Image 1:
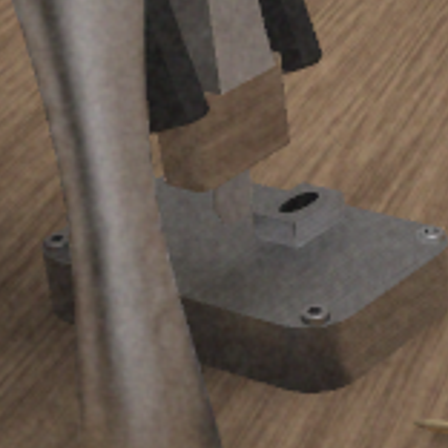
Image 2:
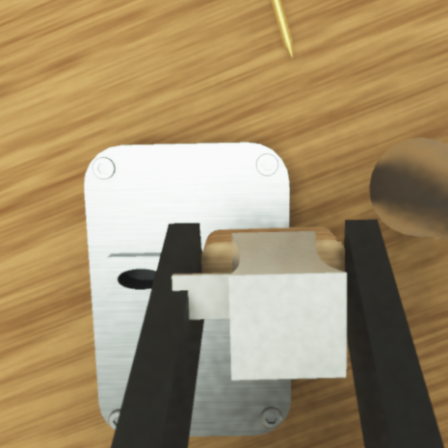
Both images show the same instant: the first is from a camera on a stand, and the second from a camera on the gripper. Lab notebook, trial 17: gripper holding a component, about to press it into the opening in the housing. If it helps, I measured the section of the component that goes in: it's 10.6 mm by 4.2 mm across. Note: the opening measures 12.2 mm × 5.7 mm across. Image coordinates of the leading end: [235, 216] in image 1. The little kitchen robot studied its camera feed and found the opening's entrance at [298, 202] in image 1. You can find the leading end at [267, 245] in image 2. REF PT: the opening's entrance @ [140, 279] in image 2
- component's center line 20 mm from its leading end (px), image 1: [223, 119]
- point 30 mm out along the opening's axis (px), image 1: [286, 66]
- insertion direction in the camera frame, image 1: [0.03, 0.82, 0.57]
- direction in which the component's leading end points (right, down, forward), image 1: [0.04, 0.81, 0.59]
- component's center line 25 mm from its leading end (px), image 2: [272, 266]
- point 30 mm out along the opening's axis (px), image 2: [117, 309]
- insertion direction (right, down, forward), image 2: [0.01, -0.19, 0.98]
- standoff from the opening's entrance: 11.8 mm
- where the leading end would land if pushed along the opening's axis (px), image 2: [266, 237]
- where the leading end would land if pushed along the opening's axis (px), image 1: [242, 271]

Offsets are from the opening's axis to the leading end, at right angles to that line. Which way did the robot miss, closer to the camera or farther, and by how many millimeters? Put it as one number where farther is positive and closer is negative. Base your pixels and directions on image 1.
-31.4 mm

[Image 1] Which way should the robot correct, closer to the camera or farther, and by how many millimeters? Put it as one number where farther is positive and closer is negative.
+31.4 mm

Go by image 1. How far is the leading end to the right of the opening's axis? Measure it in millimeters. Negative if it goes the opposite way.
-13.1

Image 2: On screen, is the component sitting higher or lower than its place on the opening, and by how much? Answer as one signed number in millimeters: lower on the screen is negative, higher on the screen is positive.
+10.9 mm

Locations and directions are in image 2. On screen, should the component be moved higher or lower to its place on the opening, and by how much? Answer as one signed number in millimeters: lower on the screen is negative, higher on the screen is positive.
-10.9 mm
